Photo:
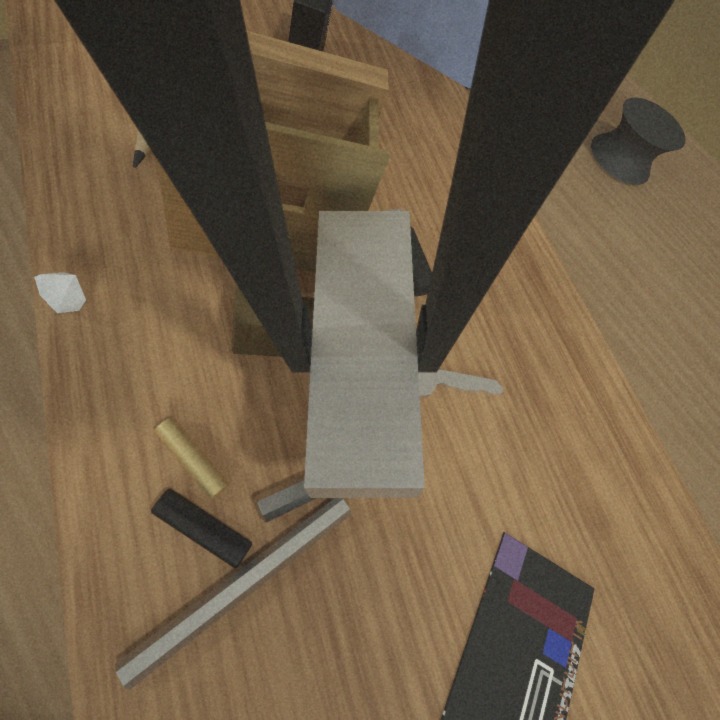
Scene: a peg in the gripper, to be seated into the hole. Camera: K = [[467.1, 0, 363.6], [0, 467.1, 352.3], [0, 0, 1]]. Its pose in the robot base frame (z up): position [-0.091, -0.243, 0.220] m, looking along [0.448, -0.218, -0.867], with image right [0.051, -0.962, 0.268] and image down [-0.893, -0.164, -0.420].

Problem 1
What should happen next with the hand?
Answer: Roll the peg 16° clockwise, as seen from its rear end. Shift the peg 33 mm to the left and 6 mm toward the viewer. Then slide it straight in.
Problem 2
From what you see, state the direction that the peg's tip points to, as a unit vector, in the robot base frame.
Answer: [1.00, 0.05, 0.00]
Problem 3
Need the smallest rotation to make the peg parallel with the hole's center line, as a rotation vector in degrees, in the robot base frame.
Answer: [0, 0, 0]
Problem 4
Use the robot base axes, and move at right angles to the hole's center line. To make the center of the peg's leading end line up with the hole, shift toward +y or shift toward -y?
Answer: +y
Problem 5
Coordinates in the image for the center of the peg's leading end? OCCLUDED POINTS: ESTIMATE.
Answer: [364, 227]
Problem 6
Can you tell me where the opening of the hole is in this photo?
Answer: [262, 188]
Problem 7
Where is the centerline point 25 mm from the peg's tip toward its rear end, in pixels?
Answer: [364, 292]
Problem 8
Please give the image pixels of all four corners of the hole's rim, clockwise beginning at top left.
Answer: [214, 159], [311, 179], [303, 213], [214, 196]
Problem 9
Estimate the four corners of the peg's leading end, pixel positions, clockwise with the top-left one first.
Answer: [319, 211], [409, 211], [405, 242], [322, 242]
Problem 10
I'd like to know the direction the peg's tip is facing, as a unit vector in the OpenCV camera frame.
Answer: [0.00, -0.90, 0.44]
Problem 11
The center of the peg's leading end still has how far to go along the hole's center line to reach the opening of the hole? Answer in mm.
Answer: 6 mm
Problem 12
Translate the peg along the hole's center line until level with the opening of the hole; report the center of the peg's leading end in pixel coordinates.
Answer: [364, 212]
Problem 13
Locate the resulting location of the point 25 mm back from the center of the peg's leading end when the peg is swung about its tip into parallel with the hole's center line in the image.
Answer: [364, 292]
